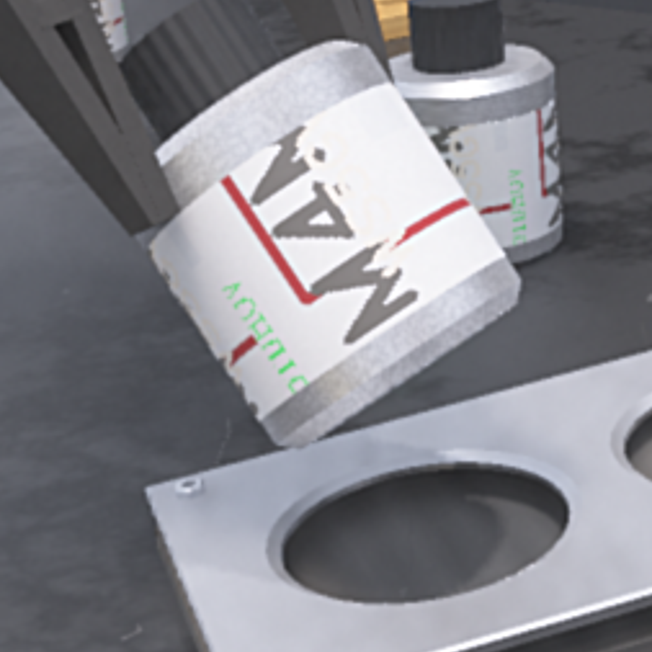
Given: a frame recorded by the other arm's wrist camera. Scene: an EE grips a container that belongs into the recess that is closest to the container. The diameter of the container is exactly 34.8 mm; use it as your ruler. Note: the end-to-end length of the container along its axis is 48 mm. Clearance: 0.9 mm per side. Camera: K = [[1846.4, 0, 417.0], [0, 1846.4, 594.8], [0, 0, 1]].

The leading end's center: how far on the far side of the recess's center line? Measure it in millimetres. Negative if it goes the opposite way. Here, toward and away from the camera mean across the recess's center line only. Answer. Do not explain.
-1
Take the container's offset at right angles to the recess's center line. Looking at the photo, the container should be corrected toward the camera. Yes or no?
No
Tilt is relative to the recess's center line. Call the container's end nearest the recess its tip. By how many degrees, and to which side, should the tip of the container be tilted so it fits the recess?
24° to the left
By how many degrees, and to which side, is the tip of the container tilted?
24° to the right
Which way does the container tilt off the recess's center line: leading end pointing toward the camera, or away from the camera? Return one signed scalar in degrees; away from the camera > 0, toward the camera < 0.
-23
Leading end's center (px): (407, 377)
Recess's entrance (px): (423, 521)
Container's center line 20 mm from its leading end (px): (312, 235)
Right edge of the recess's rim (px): (567, 496)
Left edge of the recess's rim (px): (278, 547)
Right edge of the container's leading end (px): (515, 304)
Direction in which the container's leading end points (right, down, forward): [0.56, 0.83, 0.09]
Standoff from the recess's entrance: 20 mm
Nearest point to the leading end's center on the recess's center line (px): (397, 375)
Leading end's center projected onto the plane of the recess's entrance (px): (433, 524)
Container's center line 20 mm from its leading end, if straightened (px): (379, 215)
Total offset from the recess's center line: 2 mm
